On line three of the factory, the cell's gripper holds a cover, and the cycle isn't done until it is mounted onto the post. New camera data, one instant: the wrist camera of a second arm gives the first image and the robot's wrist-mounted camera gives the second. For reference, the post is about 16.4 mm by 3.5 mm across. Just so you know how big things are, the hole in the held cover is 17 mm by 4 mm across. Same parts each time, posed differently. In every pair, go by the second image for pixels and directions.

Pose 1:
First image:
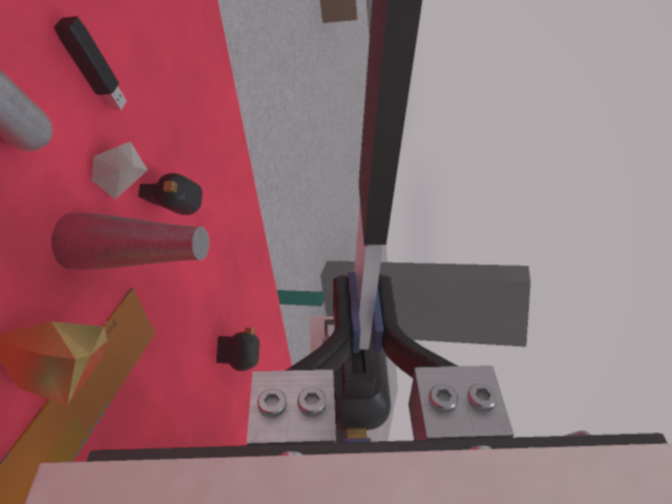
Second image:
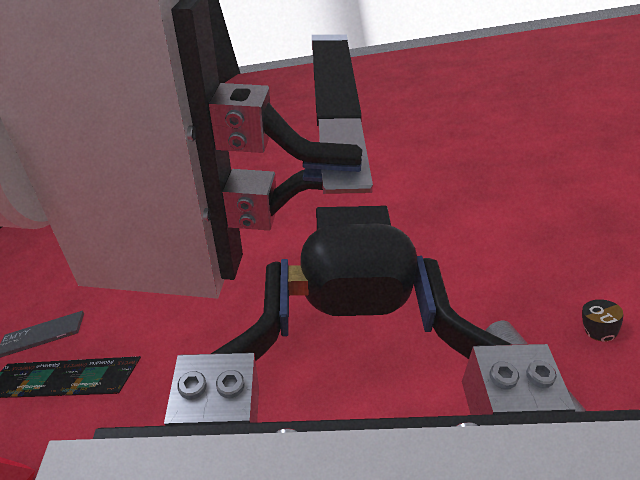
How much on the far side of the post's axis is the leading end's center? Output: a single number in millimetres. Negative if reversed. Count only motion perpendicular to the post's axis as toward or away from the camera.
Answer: 0.0
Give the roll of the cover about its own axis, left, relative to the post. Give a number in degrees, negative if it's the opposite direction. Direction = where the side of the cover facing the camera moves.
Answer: 0
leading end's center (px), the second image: [351, 216]

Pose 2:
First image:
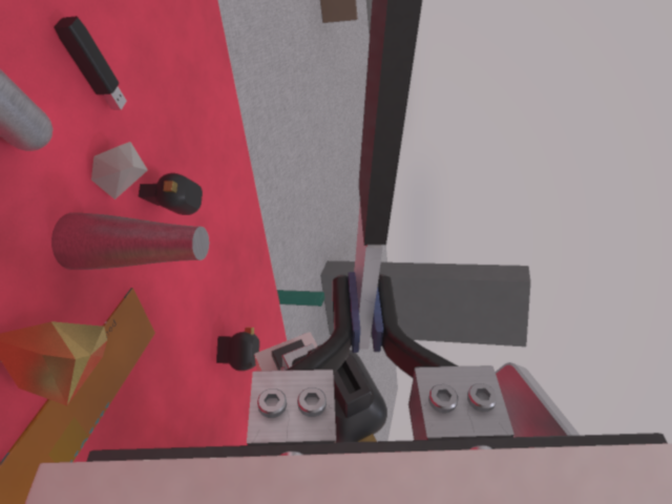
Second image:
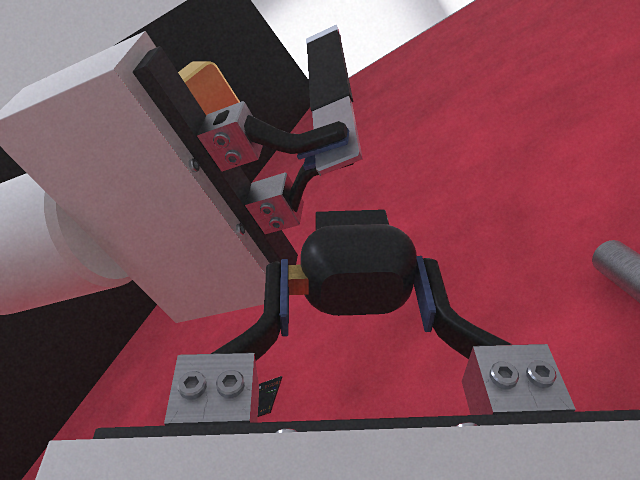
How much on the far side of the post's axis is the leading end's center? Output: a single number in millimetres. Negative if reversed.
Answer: +3.7
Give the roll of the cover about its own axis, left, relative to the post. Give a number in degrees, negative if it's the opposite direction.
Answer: -24
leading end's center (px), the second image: [350, 221]

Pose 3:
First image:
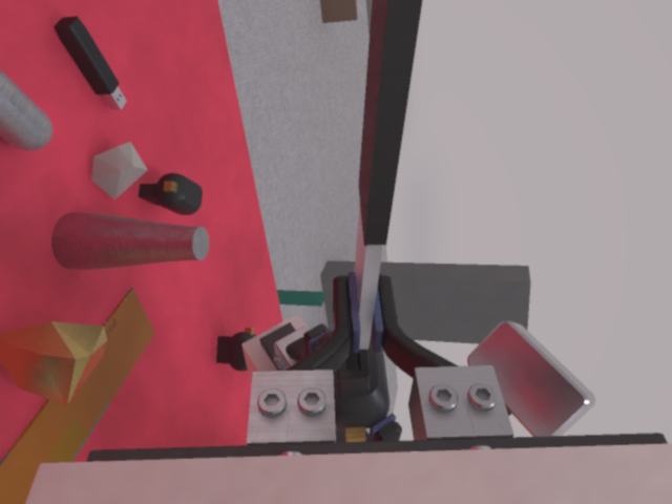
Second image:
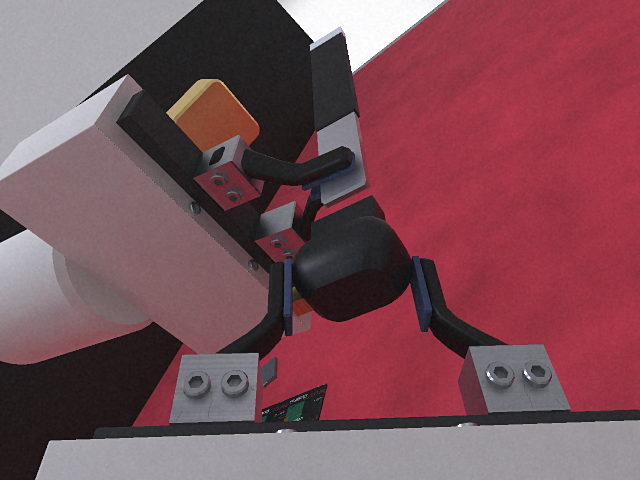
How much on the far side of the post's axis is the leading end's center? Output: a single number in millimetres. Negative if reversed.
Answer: +2.4
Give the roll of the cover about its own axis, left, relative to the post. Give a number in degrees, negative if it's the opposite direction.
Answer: -1
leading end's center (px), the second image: [347, 218]

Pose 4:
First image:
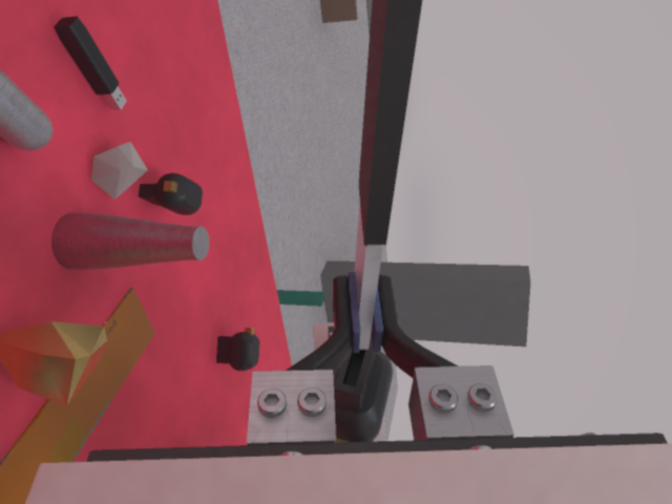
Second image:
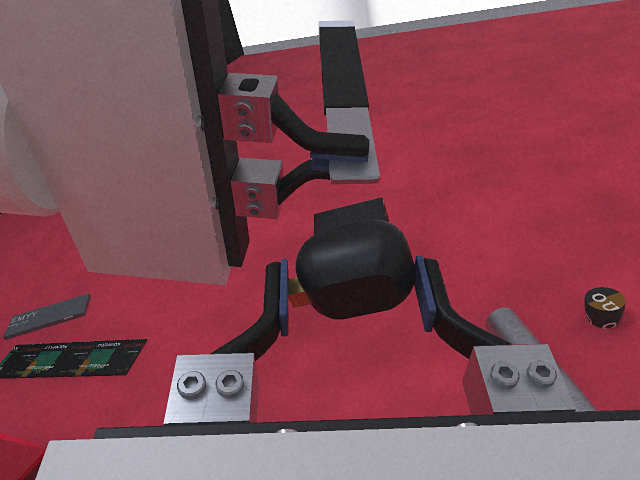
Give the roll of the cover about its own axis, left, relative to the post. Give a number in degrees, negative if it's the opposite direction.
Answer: +18
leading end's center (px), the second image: [351, 215]
